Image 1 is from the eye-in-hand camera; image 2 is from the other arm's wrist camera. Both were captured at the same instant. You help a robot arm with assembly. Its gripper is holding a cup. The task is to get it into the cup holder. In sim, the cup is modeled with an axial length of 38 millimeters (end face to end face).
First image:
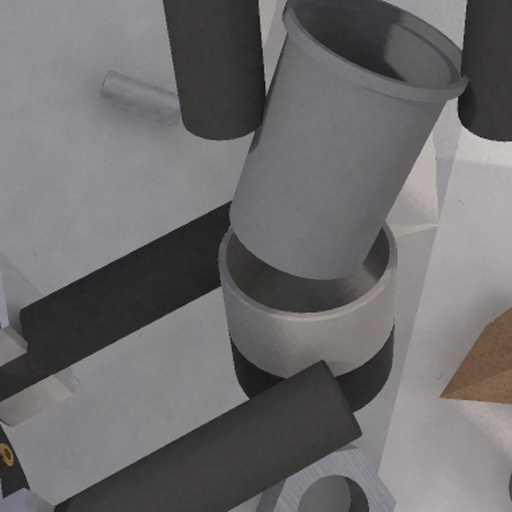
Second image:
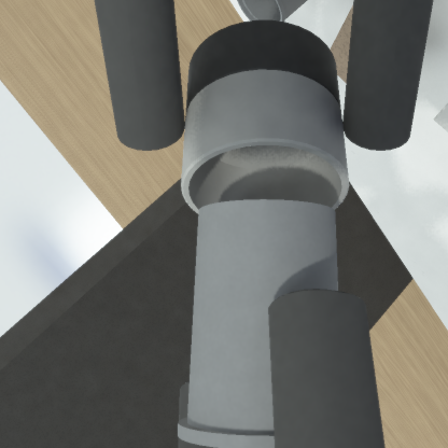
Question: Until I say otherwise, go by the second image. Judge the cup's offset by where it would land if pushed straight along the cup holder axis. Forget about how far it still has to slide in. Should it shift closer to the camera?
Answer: No
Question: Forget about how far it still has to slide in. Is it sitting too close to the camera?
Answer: Yes
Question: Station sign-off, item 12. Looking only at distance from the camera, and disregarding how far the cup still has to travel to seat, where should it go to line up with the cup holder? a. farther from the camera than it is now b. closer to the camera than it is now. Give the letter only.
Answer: a
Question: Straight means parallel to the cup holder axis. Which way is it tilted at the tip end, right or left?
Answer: right
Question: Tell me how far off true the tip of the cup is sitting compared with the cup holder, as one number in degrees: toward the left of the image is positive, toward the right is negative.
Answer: -2°
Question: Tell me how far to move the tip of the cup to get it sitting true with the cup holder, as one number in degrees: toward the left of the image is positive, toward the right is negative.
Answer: 2°
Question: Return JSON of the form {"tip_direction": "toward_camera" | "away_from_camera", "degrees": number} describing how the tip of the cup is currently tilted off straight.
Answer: {"tip_direction": "toward_camera", "degrees": 22}
